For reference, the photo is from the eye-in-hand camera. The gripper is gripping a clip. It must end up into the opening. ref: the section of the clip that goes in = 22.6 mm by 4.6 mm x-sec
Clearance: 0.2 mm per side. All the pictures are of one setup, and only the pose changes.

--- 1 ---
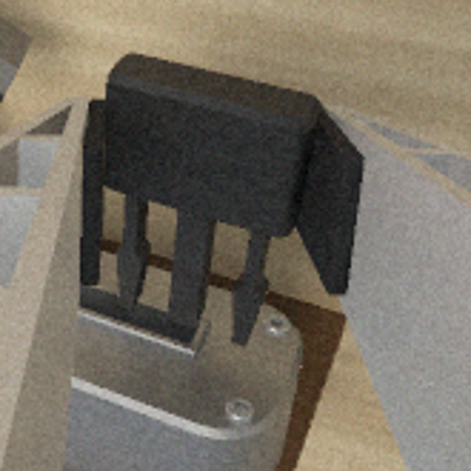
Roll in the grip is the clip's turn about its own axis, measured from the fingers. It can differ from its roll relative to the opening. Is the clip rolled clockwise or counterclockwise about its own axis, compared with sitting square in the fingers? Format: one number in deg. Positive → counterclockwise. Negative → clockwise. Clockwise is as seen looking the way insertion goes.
-21

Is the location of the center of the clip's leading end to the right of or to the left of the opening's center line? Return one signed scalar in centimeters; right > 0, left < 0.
0.9

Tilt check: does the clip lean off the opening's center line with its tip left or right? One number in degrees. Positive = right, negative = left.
-1
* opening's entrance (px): x=127, y=310
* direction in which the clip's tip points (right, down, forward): [0.00, 0.76, 0.65]

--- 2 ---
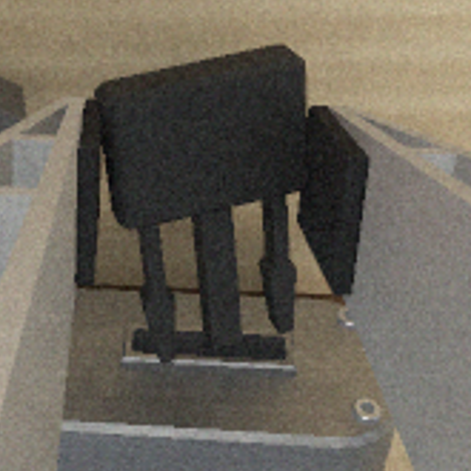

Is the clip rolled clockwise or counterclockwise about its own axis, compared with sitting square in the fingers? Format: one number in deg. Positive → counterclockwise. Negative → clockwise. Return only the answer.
15

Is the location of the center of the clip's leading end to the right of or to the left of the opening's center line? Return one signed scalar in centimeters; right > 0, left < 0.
0.2

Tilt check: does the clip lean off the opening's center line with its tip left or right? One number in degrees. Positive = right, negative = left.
8
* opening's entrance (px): x=208, y=344
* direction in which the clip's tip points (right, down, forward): [0.15, 0.87, 0.46]

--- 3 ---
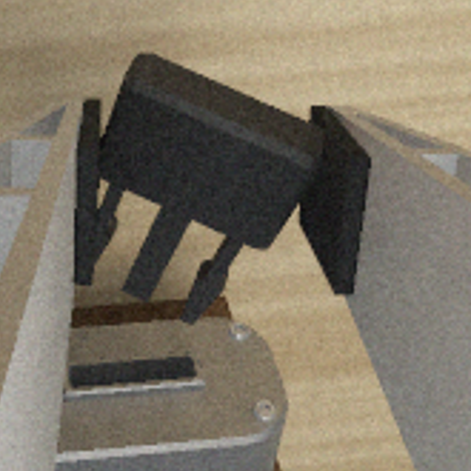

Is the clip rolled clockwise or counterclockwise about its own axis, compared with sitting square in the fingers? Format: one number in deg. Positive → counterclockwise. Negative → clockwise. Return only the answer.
-19

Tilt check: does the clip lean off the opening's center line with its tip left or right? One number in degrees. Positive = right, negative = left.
-13
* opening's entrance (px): x=131, y=371
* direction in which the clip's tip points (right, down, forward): [-0.21, 0.60, 0.77]

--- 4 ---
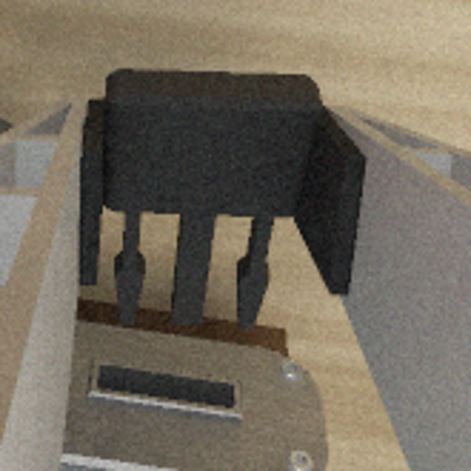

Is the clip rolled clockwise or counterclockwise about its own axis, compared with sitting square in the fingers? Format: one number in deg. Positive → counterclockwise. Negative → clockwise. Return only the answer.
0

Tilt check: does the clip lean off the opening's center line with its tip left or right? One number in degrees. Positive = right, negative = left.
6
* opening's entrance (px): x=166, y=386
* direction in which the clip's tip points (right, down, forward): [0.00, 0.76, 0.65]

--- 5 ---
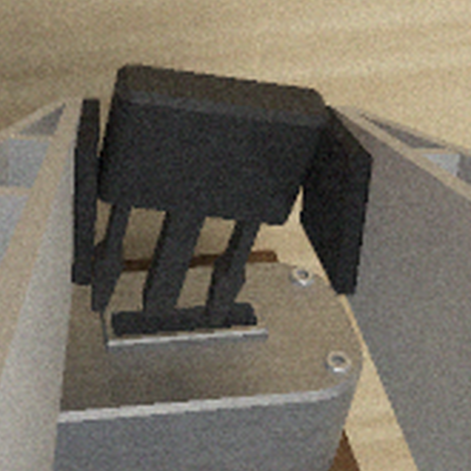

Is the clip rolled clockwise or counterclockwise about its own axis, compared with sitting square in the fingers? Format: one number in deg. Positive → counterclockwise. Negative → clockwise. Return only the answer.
1

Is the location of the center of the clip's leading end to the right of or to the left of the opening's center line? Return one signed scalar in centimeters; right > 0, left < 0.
-0.4

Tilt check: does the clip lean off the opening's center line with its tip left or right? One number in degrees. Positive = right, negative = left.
-8
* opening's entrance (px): x=183, y=318
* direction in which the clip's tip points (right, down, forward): [-0.13, 0.72, 0.68]

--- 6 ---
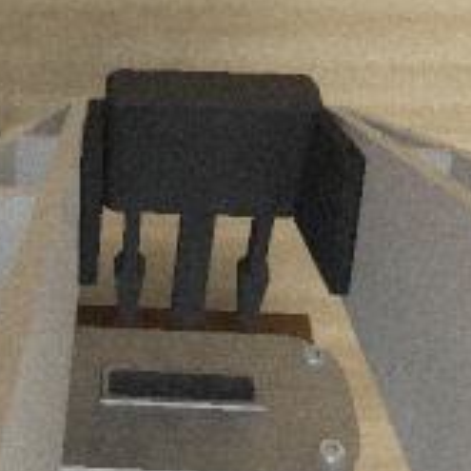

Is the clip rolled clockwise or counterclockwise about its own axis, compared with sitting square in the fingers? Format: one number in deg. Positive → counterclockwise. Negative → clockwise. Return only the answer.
0

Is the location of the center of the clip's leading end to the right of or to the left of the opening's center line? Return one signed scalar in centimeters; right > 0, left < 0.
-0.1

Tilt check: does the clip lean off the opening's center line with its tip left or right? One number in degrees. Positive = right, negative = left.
0
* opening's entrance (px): x=181, y=385
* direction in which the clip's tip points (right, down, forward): [0.00, 0.76, 0.65]

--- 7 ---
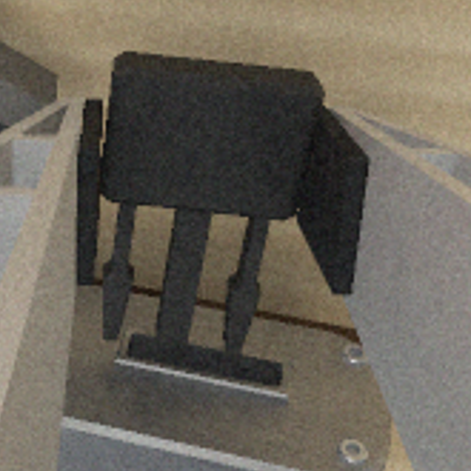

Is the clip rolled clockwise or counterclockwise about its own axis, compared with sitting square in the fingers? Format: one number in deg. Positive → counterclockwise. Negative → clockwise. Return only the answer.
0

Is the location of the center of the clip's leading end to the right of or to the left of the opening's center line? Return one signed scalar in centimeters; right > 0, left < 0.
-0.5

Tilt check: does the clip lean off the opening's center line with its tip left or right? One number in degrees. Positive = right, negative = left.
-2
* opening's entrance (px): x=204, y=359
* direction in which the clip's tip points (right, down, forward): [-0.09, 0.87, 0.48]

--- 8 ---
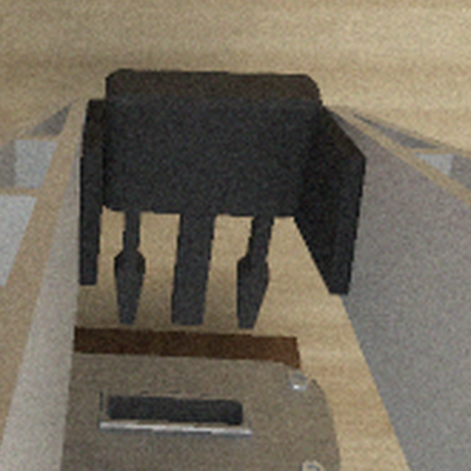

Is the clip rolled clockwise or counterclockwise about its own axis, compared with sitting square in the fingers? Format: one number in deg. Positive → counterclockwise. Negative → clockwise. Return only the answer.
0

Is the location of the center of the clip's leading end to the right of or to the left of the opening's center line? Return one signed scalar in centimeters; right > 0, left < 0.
0.0

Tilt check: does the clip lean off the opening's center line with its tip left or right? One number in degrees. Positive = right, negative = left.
0
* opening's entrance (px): x=175, y=409
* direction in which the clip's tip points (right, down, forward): [0.00, 0.76, 0.65]
